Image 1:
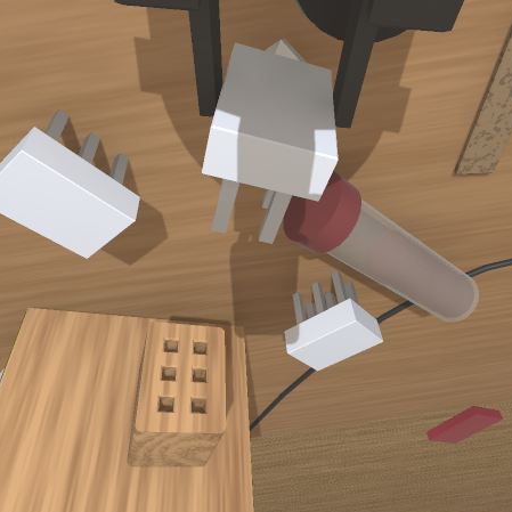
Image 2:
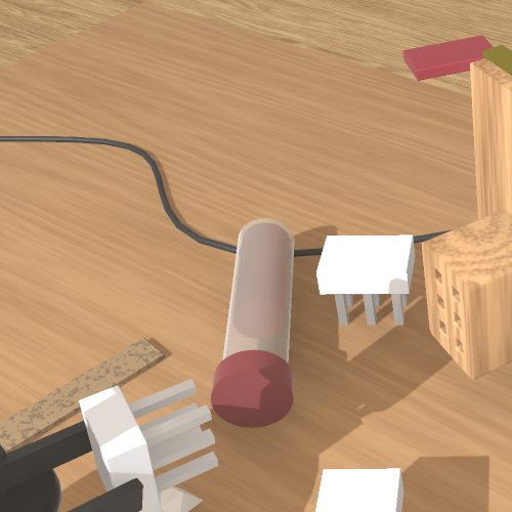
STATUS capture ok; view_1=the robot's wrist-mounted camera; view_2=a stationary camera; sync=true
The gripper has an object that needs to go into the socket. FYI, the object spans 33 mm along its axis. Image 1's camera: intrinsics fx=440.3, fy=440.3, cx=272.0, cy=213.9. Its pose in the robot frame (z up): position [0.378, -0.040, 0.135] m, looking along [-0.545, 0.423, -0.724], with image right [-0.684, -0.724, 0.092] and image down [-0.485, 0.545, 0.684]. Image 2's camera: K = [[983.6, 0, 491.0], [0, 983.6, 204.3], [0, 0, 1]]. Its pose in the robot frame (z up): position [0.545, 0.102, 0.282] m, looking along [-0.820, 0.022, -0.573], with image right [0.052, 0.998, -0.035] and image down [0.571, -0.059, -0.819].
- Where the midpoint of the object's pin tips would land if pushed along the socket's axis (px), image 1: (189, 365)
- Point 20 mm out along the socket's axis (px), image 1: (193, 346)
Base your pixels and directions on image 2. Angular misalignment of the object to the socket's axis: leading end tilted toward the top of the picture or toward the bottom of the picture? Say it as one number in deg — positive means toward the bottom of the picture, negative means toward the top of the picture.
1
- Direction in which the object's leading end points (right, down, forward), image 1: [-0.26, 0.68, 0.69]
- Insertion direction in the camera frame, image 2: [0.84, -0.33, 0.42]
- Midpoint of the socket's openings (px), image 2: (447, 311)
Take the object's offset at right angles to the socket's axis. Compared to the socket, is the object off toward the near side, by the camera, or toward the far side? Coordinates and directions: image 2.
Toward the far side, 3.8 mm.
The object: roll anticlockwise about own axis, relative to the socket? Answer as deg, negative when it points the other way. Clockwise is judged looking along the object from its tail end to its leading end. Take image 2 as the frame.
-8
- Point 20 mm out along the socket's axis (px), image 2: (398, 333)
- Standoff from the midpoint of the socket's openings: 90.3 mm
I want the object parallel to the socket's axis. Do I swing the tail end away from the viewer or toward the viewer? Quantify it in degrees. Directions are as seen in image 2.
4 degrees away
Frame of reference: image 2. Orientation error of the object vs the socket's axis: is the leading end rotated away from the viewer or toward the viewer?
Away
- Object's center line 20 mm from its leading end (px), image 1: (265, 140)
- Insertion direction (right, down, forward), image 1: [-0.29, 0.71, 0.64]
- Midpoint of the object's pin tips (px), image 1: (247, 199)
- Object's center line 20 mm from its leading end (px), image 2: (143, 449)
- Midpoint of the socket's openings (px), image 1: (184, 373)
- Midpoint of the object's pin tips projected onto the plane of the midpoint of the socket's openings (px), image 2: (446, 316)
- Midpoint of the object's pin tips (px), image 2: (205, 422)
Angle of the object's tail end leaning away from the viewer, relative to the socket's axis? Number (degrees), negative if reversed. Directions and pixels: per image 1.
-4
